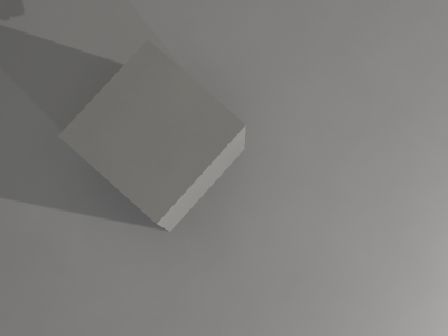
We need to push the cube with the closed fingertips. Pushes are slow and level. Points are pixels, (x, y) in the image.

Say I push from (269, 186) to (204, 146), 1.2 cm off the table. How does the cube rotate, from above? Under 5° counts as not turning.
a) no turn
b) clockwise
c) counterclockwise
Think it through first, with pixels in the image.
In the image, it goes mostly left.
The center of mass is at (159, 142). Projected to the push's height, it's at (163, 149).
The push's line passes above the center of mass.
Pushing left, above the center of mass, turns it counterclockwise.
Answer: c
